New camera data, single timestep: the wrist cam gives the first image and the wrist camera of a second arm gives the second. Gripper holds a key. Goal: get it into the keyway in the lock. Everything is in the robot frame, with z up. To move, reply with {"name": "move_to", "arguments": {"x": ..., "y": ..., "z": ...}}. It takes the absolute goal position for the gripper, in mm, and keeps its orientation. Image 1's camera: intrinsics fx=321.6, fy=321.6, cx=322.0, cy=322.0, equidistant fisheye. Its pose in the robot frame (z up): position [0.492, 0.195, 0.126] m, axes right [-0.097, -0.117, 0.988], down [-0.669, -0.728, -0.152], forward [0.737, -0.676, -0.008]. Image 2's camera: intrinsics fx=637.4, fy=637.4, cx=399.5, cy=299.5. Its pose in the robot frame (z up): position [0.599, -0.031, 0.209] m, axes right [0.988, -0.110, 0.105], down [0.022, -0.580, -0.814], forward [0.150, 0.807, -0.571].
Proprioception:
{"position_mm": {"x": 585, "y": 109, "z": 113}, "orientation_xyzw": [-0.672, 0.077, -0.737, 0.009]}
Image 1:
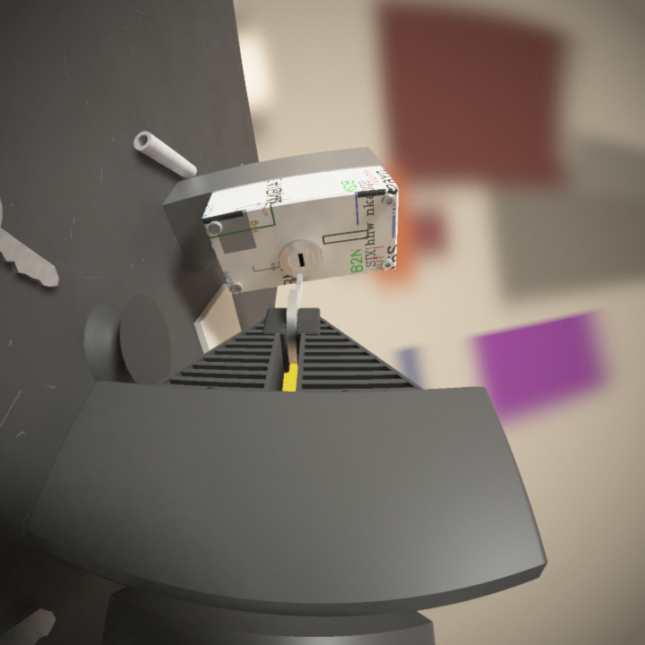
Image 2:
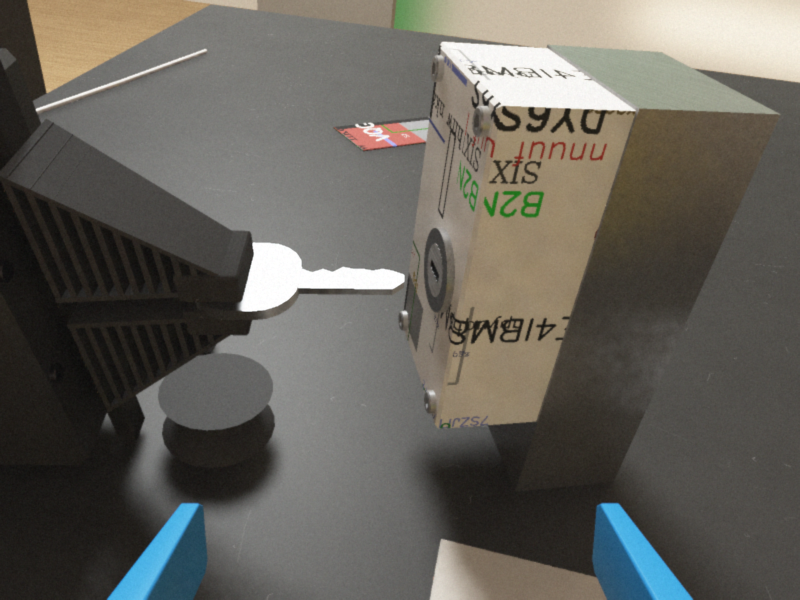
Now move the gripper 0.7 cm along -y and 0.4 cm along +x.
{"name": "move_to", "arguments": {"x": 589, "y": 102, "z": 113}}
